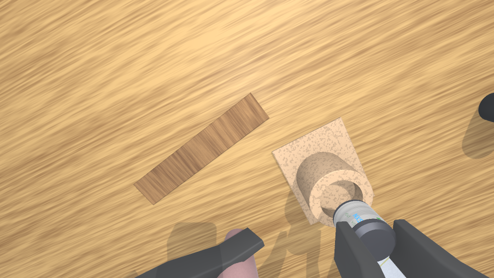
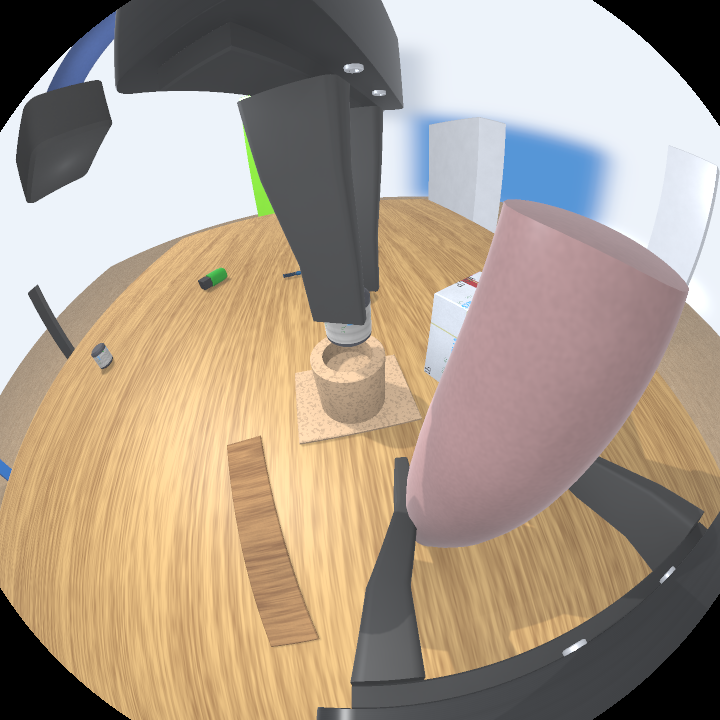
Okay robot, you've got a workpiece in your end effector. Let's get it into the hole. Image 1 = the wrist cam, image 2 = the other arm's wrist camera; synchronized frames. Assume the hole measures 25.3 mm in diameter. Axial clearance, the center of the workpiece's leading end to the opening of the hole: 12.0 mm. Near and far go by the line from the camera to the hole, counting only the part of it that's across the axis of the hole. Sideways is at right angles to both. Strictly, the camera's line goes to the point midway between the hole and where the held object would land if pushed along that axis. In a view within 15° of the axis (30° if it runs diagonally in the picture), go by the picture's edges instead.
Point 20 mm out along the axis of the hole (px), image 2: (343, 321)
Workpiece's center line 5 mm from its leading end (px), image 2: (348, 326)

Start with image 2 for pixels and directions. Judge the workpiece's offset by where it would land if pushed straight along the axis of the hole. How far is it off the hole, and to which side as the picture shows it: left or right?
2.0 mm to the right

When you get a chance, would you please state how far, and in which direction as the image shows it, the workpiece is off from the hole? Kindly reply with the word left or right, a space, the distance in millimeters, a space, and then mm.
right 2.0 mm
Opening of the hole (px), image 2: (347, 353)
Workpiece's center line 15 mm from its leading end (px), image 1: (365, 233)
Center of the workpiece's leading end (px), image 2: (349, 335)

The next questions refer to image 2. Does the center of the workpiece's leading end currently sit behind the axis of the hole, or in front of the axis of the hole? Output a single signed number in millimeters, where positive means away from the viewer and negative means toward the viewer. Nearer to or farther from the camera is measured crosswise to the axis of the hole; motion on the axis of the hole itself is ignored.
-0.8
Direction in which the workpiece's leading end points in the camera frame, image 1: [-0.01, -0.24, 0.97]
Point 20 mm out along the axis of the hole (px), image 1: (358, 220)
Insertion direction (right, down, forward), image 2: [0.06, 0.72, 0.69]
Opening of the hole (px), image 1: (341, 200)

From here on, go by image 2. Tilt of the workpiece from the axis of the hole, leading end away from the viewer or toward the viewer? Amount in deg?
0 degrees
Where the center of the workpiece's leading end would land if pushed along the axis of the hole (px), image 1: (341, 203)
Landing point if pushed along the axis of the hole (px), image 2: (351, 354)
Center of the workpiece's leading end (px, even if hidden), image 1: (350, 215)
